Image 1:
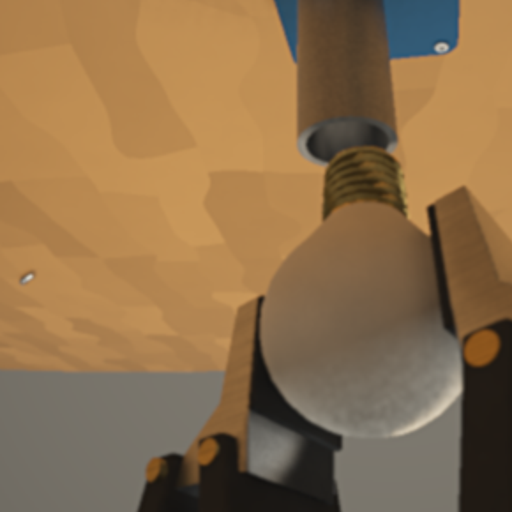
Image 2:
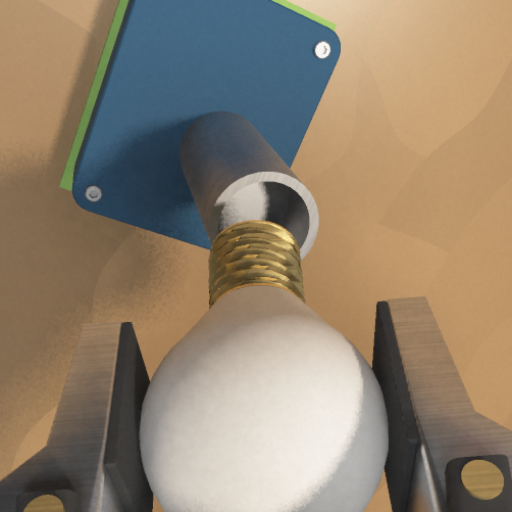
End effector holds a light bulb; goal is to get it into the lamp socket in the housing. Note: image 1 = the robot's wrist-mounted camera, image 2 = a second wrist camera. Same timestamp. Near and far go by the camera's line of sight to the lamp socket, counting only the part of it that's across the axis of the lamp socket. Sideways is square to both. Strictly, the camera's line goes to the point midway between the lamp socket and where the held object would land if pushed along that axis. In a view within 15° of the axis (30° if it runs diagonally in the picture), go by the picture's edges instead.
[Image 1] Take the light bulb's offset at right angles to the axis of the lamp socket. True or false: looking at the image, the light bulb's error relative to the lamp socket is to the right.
True
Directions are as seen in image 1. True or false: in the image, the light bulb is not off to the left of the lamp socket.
True
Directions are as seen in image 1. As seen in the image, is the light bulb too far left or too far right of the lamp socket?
Too far right
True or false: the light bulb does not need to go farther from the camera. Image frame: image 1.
False
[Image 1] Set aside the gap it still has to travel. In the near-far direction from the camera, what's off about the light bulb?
It's too near the camera.
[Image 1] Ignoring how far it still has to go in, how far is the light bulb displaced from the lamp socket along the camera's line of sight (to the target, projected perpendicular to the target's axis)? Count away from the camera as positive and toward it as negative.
-2.9 mm
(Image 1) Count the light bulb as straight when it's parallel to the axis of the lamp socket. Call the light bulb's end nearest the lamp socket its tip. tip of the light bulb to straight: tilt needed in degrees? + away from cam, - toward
-21°
